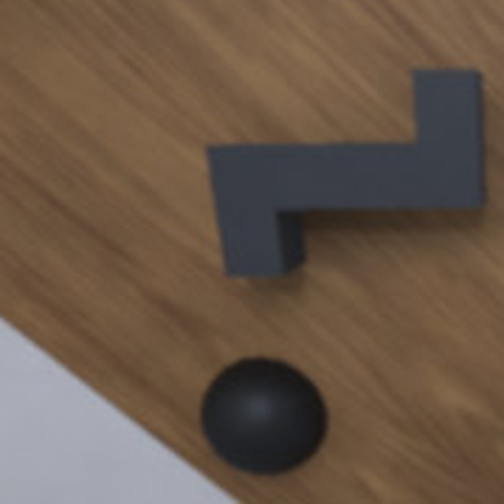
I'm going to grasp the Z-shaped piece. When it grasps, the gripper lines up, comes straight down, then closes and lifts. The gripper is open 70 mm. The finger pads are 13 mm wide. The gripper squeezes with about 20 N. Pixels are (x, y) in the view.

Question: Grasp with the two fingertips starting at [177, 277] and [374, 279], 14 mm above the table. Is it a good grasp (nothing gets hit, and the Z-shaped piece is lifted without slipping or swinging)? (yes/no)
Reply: yes
